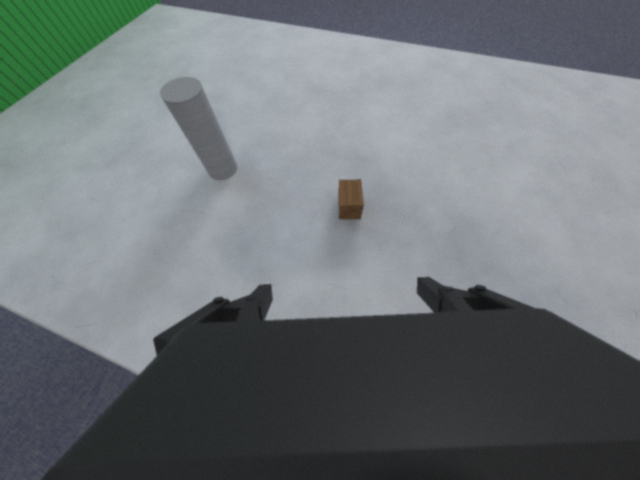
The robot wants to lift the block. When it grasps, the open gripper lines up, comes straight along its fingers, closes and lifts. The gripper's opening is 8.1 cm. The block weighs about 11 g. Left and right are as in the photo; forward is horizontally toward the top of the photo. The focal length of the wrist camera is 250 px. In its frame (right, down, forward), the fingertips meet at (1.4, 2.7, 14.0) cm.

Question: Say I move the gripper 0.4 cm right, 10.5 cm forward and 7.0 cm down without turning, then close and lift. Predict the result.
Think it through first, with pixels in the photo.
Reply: Open fingertips: (298, 207) and (379, 204)
Their height above the table: 1.3 cm
Way in: clear.
The fingers overlap it by 1.6 cm from their tips.
Width at the pads: 2.3 cm
Once gripped, the pads press on it head-on.
Weight: about 11 g
Center of mass: (349, 199)
The pads can hold that.
Answer: It's held firmly, and lifts cleanly.

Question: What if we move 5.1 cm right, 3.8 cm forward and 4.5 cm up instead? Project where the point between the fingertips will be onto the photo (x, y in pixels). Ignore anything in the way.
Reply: (456, 181)

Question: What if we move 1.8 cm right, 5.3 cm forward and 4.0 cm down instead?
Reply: (360, 237)

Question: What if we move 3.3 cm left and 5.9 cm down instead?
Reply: (297, 310)

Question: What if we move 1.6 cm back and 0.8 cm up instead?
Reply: (346, 315)

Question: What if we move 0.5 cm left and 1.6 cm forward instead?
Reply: (334, 262)

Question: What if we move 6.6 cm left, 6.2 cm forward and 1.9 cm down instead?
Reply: (250, 215)

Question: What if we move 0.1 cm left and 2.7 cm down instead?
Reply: (340, 300)

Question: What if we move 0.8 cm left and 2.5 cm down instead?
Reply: (329, 299)
